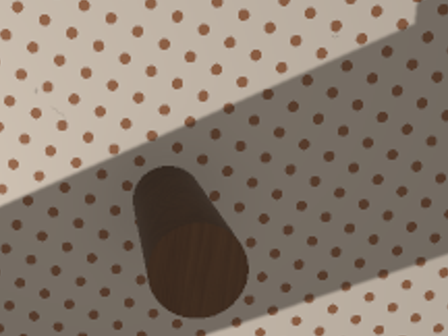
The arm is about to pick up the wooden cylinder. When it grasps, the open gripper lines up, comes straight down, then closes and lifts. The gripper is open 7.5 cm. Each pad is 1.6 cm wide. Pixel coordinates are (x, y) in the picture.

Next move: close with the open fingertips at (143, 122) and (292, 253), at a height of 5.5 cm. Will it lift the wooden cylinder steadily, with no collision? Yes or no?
No
